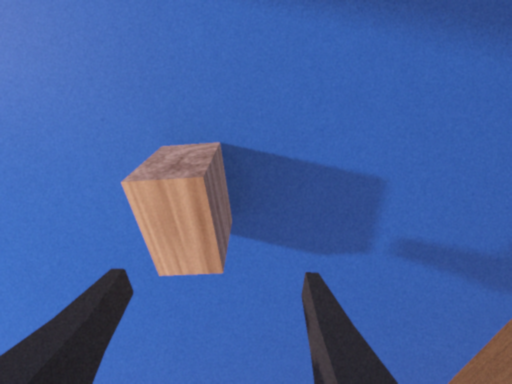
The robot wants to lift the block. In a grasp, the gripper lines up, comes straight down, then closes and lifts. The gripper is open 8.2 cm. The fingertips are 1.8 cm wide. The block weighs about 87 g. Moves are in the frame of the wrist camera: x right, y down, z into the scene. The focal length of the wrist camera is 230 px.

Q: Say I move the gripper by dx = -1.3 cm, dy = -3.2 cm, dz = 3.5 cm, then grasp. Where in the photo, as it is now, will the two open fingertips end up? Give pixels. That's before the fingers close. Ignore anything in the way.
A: [140, 207] and [271, 209]

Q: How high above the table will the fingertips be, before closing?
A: 3.3 cm

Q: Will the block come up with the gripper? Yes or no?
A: Yes

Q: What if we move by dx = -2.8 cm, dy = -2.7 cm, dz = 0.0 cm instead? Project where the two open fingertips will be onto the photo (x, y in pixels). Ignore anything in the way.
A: [70, 222] and [243, 225]

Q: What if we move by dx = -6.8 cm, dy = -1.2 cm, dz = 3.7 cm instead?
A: [53, 238] and [182, 241]
